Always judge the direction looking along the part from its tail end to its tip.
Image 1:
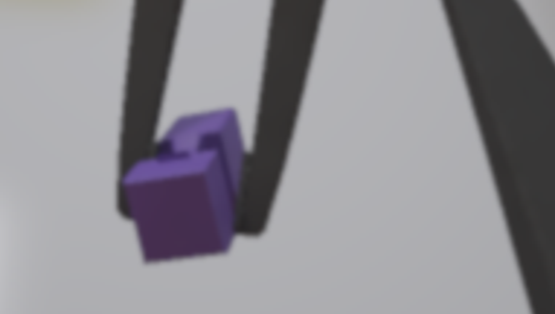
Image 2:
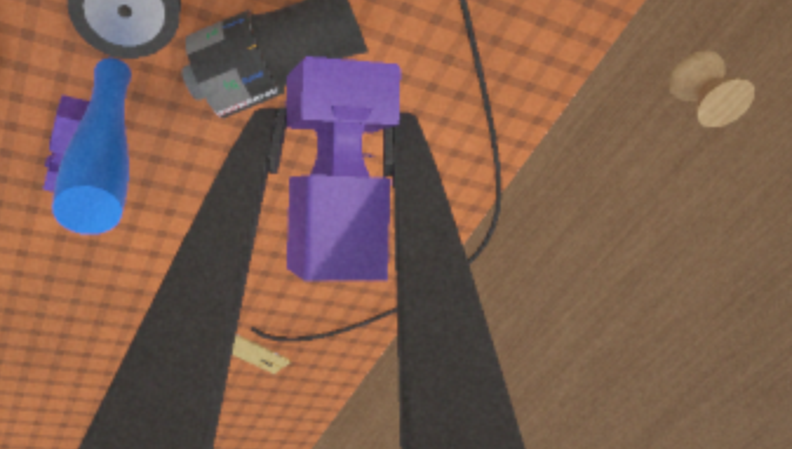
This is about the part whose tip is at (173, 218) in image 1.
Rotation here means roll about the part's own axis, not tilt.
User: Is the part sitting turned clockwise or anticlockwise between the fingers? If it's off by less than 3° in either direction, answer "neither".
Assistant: clockwise

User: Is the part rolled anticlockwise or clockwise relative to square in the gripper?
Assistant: clockwise

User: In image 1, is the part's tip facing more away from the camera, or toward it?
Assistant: toward
